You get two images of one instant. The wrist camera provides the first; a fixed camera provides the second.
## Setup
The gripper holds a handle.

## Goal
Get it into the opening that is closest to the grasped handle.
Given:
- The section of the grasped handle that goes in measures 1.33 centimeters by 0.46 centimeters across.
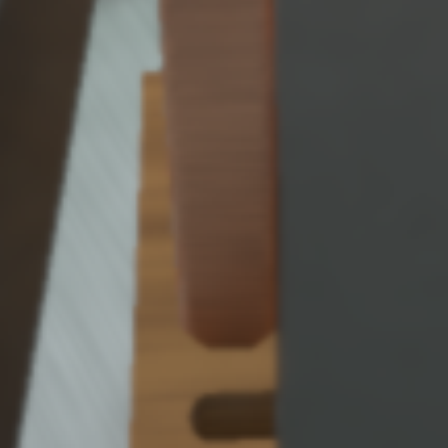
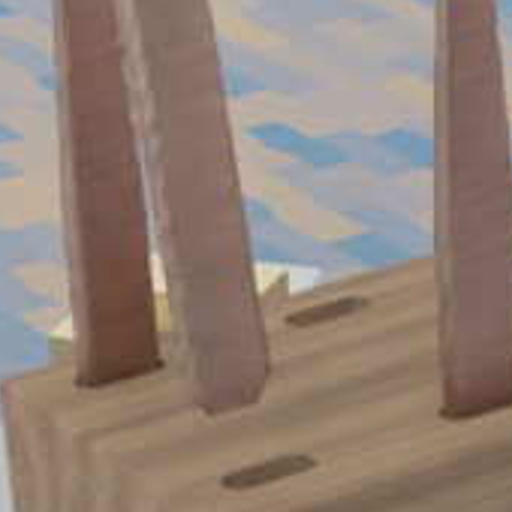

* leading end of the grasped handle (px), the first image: x=230, y=339
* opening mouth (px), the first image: x=245, y=415
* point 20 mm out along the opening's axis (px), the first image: x=242, y=341
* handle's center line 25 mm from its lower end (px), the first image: x=225, y=204
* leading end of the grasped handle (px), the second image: x=232, y=407
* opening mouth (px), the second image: x=267, y=472
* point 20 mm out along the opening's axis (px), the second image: x=257, y=340
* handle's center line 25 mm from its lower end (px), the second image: x=202, y=233
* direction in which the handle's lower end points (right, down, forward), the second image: [0.15, 0.93, 0.33]
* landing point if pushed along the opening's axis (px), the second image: x=236, y=460
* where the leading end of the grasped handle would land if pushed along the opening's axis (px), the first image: x=232, y=369
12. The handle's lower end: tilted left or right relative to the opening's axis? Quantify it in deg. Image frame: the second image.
5 degrees right
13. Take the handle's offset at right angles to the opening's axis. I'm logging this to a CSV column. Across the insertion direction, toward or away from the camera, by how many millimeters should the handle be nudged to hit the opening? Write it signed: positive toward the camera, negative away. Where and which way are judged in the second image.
4.5
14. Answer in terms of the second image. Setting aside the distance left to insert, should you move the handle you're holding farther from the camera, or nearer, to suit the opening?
Nearer
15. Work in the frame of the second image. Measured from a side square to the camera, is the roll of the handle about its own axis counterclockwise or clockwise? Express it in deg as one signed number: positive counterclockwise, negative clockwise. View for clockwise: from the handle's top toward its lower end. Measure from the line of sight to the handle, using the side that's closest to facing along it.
24
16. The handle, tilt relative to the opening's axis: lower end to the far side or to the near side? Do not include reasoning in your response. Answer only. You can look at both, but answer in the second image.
near side
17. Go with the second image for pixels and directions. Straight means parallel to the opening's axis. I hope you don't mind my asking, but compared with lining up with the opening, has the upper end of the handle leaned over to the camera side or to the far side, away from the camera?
Far side
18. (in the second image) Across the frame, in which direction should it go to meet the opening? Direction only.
right
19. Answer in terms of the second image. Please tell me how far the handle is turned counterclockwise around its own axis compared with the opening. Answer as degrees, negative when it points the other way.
-2
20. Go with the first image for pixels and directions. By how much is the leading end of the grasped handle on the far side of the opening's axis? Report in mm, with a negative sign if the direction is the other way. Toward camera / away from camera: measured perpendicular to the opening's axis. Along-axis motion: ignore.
6.0
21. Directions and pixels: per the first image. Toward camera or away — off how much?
6.0 mm away from the camera.
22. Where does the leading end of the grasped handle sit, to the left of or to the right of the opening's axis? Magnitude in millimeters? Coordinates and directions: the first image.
1.5 mm left
